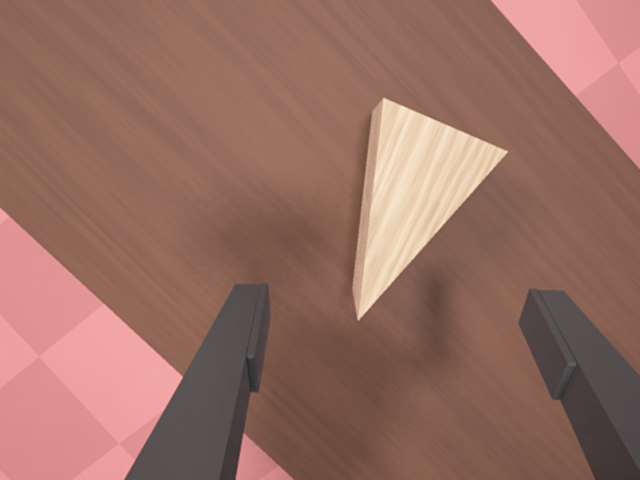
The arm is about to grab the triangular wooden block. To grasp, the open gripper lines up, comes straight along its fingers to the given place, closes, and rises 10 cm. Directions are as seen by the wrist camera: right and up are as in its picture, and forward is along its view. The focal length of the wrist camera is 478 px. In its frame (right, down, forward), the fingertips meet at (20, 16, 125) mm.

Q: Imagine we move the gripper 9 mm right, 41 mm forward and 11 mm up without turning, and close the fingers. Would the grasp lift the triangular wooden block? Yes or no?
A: No

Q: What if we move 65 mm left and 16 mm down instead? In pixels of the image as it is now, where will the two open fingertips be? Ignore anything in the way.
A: (23, 362) and (273, 368)
